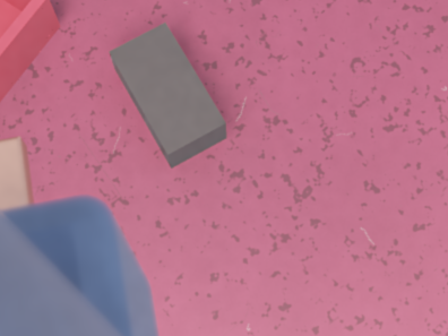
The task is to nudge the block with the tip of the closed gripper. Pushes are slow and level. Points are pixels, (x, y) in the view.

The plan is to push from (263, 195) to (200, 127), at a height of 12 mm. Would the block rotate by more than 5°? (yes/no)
no
